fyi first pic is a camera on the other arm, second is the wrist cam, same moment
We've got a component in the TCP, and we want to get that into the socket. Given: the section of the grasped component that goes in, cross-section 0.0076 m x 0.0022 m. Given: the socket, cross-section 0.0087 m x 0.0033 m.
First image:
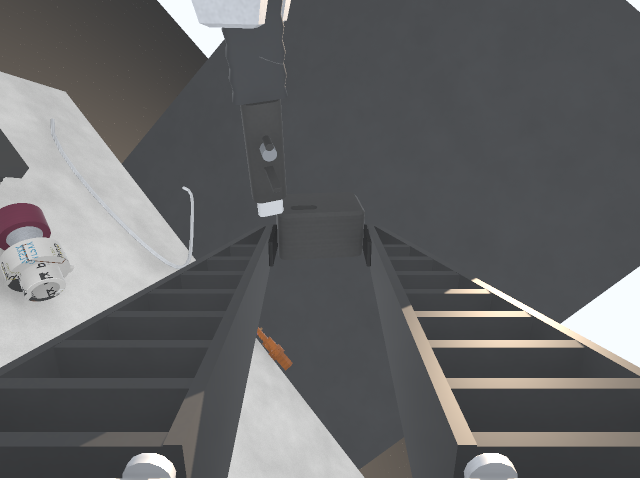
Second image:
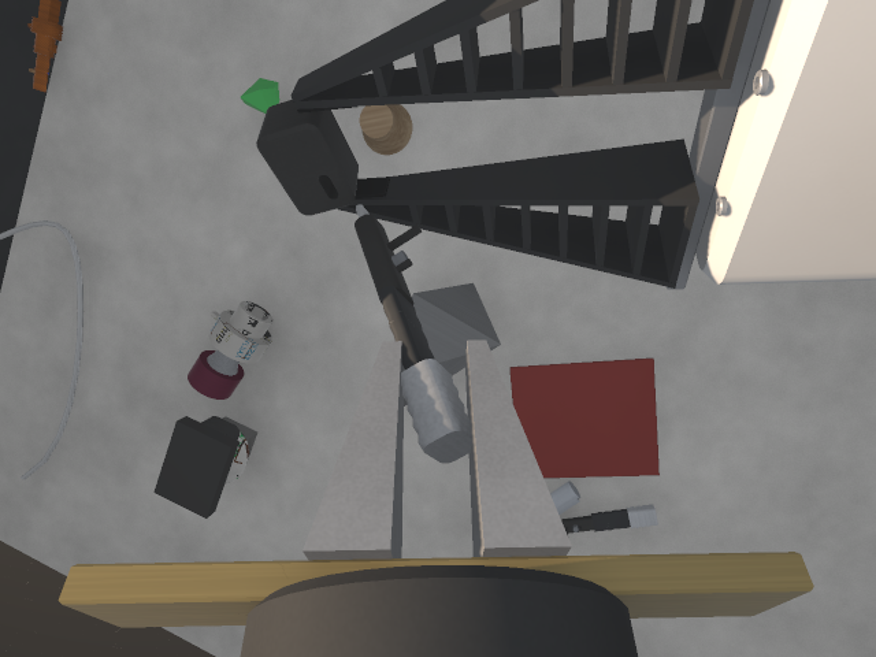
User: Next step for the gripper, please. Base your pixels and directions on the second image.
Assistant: Swing the component's back end 16° to the left and 6° away from the viewer, pivoting on its leading end. Turn it 10° clockwise, as seen from its back end. Move the component 10.9 mm to the left and 5.9 mm toward the viewer. Then guide it straight in.

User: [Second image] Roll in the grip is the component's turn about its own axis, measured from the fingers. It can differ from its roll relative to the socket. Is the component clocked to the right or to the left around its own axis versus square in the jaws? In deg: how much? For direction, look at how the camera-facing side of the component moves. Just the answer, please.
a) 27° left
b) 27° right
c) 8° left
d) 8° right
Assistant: a

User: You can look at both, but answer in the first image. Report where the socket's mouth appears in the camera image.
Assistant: [303, 207]

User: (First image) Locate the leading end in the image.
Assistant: [271, 213]

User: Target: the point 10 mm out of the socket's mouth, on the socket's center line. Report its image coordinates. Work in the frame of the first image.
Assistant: [303, 177]

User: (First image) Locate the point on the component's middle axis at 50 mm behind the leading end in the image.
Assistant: [254, 46]

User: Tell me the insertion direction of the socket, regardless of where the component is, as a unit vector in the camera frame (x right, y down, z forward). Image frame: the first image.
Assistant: [-0.02, 0.88, 0.47]

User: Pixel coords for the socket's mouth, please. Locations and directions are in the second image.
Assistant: [328, 187]

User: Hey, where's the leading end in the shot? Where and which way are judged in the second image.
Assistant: [364, 212]

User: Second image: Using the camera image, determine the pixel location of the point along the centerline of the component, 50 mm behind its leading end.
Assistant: [410, 338]

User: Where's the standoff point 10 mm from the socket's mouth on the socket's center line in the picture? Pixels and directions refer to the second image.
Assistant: [324, 210]

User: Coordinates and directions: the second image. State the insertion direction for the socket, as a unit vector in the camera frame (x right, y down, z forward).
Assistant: [-0.02, -0.79, 0.61]

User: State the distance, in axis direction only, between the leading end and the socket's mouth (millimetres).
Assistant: 1.4 mm

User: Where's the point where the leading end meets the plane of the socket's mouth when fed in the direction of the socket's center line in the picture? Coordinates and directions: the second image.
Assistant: [364, 209]

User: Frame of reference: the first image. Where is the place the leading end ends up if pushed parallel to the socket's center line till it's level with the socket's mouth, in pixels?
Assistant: [271, 217]

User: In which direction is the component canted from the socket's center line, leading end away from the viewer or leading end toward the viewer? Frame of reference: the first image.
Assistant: away

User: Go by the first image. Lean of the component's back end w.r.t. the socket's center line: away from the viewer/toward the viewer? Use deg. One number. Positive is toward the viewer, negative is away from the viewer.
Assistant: 17

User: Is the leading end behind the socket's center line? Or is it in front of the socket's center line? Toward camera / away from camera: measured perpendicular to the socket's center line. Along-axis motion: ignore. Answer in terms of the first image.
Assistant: in front

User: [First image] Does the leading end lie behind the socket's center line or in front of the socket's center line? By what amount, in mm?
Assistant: in front, 7.1 mm
